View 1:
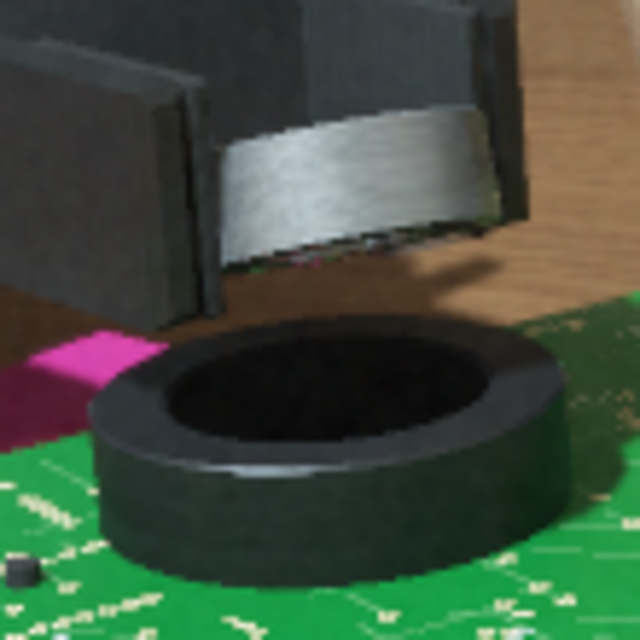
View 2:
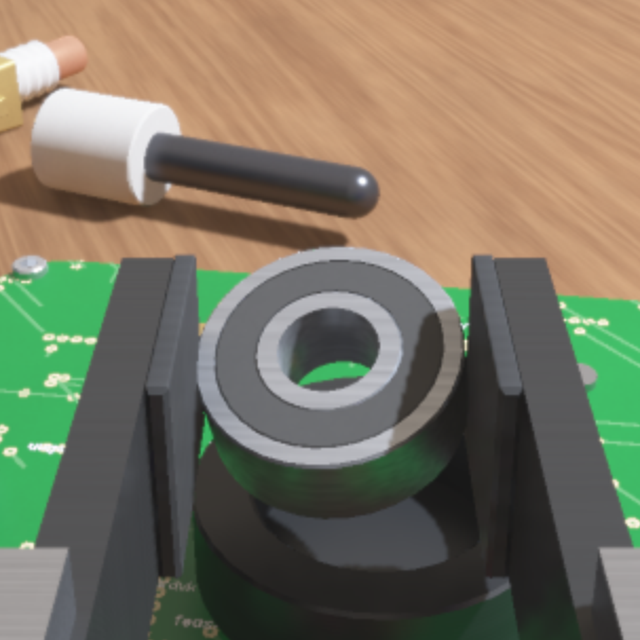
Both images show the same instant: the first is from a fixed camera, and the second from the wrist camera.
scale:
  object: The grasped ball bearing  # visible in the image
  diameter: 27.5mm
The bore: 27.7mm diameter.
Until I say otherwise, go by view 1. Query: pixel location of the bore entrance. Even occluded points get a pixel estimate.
(327, 386)
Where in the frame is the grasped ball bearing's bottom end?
(347, 247)
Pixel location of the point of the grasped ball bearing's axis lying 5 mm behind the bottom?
(336, 191)
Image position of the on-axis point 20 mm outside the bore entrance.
(310, 164)
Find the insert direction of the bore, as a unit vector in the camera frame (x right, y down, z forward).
[0.05, 0.96, 0.29]
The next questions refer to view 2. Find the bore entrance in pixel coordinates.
(378, 479)
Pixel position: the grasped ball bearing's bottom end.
(339, 402)
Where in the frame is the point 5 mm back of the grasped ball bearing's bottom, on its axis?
(333, 374)
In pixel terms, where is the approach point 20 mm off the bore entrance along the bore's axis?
(381, 325)
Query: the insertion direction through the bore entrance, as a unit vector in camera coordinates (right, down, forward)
[0.00, 0.90, 0.44]
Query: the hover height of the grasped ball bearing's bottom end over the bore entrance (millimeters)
11.3
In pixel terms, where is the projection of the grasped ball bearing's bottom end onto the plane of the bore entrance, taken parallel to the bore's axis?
(339, 487)
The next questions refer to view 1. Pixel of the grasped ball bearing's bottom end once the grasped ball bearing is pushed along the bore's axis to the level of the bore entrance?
(357, 371)
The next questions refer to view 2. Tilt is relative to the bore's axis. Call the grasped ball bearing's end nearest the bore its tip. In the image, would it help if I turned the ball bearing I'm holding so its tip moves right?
No
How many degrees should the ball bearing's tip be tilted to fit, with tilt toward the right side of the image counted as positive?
-7°
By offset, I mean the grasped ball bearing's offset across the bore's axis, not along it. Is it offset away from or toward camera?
Toward
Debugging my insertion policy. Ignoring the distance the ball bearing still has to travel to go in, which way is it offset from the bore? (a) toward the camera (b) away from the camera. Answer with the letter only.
a
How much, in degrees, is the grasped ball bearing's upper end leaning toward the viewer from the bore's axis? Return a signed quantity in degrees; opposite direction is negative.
20
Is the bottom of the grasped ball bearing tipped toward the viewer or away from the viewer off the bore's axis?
away
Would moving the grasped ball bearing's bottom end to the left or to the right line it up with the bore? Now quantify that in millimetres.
4.3 mm right
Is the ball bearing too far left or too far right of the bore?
left
